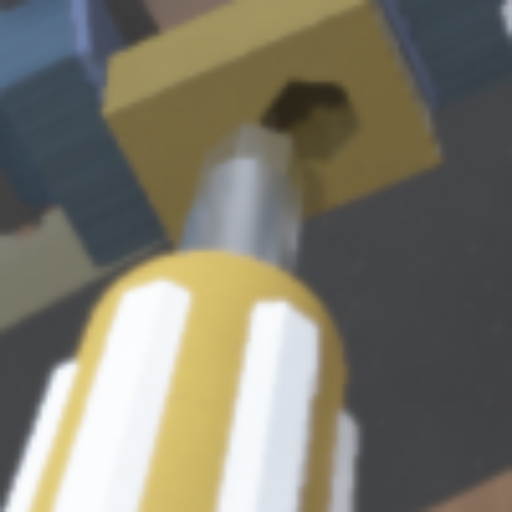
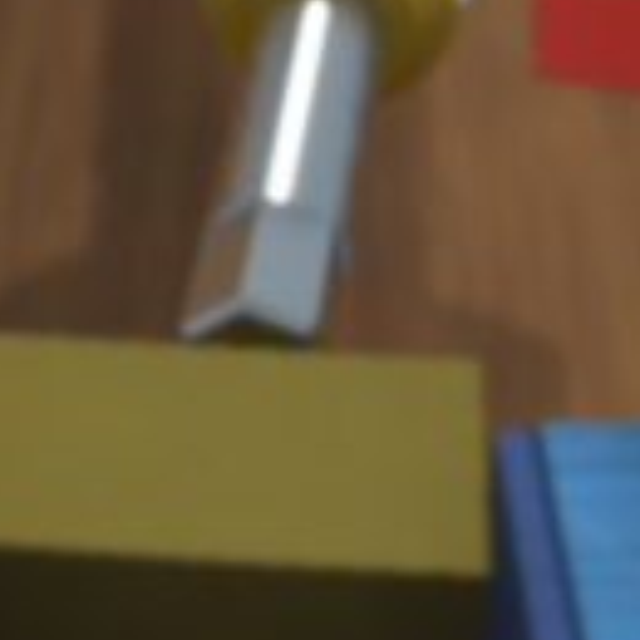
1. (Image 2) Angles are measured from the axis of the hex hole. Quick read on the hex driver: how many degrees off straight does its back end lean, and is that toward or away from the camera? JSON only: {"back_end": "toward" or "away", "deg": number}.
{"back_end": "toward", "deg": 5}
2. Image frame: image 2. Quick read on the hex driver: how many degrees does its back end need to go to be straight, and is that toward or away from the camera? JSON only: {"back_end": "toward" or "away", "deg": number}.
{"back_end": "away", "deg": 5}
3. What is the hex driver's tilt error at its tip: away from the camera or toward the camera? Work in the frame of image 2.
The tip is off by 5° away from the camera.
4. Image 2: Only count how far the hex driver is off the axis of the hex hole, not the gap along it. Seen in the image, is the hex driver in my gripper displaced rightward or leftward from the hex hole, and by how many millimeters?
Rightward, 5 mm
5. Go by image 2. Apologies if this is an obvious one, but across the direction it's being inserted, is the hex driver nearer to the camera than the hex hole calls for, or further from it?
nearer
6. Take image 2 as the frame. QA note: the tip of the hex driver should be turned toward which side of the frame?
Right
